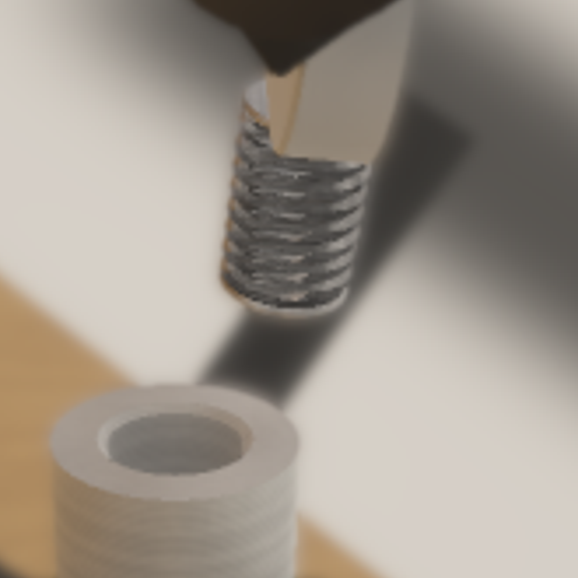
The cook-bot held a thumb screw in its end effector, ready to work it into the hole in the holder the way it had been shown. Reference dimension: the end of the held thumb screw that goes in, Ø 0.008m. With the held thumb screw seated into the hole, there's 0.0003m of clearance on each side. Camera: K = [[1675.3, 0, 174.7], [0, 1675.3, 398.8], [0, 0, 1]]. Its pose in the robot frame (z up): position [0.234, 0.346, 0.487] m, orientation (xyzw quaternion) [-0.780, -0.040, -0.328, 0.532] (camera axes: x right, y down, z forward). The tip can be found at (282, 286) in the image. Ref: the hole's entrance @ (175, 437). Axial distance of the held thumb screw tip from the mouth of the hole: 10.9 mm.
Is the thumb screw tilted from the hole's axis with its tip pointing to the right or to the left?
Left
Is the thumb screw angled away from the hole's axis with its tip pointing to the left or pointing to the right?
Left
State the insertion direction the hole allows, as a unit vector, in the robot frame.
[0.58, 0.00, -0.82]
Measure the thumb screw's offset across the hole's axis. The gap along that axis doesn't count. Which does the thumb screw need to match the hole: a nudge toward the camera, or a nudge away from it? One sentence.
It needs a nudge away from the camera.
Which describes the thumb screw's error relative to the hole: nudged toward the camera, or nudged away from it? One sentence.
It's nudged toward the camera.
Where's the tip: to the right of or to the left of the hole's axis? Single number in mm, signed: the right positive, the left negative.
6.3
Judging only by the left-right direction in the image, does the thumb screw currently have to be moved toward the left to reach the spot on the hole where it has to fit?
Yes
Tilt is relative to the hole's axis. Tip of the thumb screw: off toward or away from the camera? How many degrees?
Away, 7°
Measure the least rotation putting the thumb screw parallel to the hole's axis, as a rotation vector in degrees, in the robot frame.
[-7, -3, -5]
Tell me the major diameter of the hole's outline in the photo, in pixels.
138
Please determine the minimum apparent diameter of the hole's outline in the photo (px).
65
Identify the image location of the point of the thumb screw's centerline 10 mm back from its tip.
(306, 129)
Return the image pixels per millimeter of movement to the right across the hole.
16.0
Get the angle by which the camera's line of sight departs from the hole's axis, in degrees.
62
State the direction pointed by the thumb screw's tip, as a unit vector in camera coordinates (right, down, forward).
[-0.10, 0.83, 0.56]
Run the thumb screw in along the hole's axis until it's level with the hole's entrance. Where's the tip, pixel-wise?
(277, 450)
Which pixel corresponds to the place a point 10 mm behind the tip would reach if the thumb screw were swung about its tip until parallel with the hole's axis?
(287, 120)
